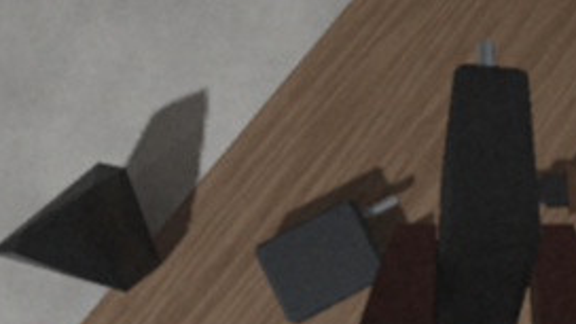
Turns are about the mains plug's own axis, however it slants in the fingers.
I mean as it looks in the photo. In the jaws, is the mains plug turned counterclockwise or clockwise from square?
Clockwise
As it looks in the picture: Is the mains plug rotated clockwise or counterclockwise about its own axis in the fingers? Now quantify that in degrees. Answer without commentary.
Clockwise, 6°
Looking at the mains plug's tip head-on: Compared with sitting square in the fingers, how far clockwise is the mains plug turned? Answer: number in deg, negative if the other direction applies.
-6
